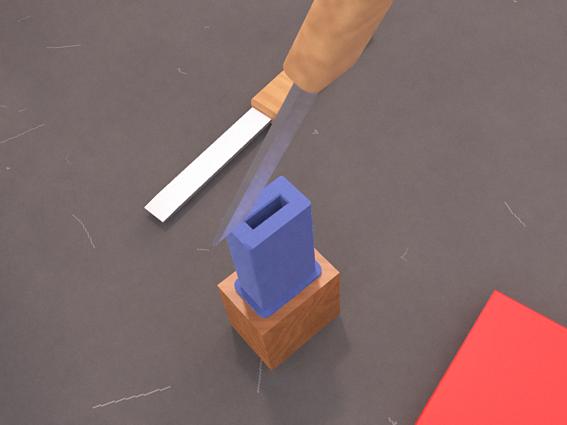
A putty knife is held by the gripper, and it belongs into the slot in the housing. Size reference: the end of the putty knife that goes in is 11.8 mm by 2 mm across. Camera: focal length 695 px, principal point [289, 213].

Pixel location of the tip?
[226, 233]

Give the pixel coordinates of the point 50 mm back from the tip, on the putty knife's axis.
[284, 128]

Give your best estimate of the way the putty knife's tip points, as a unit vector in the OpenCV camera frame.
[-0.33, 0.48, 0.81]

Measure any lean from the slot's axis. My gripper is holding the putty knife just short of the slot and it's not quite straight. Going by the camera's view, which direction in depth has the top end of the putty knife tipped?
Toward the camera

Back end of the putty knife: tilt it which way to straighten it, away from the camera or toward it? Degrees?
Away from the camera, 6°

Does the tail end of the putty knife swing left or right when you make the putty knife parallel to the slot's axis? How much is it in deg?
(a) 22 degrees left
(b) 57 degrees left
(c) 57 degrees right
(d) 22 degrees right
a

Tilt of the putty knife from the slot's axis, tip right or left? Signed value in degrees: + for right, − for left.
-22

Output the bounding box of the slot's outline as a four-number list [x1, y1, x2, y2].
[244, 194, 287, 229]

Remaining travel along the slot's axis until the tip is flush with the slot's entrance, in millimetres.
8.2 mm

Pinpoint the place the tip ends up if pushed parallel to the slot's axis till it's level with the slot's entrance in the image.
[230, 247]

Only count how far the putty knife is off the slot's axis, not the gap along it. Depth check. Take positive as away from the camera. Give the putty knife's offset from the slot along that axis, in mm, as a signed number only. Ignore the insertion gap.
-9.3

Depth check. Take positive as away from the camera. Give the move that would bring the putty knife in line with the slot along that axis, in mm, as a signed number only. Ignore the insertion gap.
+9.3

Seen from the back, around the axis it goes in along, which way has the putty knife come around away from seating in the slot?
Counterclockwise

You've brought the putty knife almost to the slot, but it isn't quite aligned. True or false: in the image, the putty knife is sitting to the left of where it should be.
True

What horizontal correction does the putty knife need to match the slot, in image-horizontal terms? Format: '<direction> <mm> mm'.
right 12.4 mm

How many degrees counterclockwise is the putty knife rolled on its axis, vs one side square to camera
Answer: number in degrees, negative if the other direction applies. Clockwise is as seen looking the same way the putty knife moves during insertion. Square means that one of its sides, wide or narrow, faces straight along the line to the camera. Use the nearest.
-17

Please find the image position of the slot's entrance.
[266, 211]
